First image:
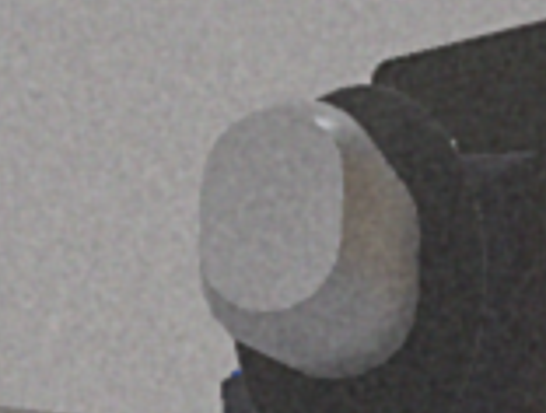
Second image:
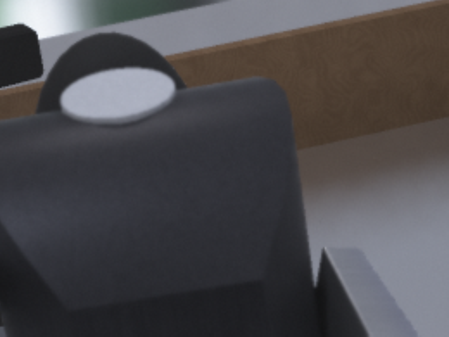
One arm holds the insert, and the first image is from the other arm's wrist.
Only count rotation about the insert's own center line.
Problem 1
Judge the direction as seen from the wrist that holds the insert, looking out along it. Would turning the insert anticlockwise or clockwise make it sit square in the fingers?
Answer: Clockwise

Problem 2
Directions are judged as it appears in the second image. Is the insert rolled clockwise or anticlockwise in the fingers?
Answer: Anticlockwise

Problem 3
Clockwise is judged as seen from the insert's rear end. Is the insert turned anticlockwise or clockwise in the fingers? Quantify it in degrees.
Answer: Anticlockwise, 11.7 degrees

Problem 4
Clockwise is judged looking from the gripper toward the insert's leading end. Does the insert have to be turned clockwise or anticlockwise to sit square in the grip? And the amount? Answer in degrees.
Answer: Clockwise, 11.7 degrees
